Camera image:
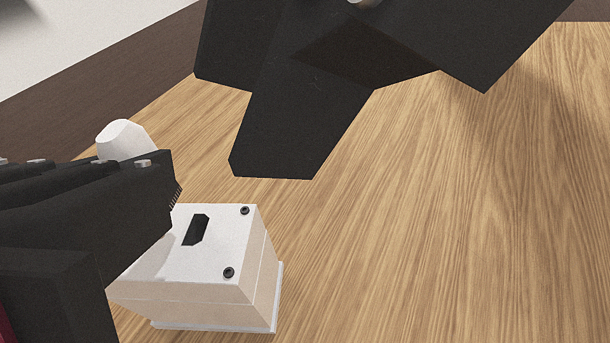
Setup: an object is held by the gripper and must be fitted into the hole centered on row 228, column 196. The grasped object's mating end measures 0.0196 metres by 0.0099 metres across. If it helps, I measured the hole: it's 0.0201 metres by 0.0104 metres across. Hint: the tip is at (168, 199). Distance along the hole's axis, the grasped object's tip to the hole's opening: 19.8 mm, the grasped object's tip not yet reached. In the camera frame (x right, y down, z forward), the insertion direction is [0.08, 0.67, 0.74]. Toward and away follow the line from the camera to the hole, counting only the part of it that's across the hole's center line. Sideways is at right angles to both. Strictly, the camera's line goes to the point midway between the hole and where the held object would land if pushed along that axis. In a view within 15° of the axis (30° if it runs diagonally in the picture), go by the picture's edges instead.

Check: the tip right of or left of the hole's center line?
left
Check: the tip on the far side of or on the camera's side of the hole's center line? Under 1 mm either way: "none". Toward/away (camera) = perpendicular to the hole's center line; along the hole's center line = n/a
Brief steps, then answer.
Tip at (168, 199), hole at (196, 228)
Gap along the axis ≈ 19.8 mm
Pushed straight in, it lands at (184, 220)
Its miss has a component of 14.4 px away from the camera
Scale that way ≈ 1.33 px/mm
Offset = 14.4 / 1.33 = 10.8 mm
Final answer: far side
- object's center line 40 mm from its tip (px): (122, 142)
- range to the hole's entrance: 16.2 cm
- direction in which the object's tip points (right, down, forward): [0.09, 0.67, 0.74]
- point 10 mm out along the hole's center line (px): (189, 219)
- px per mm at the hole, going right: 2.0
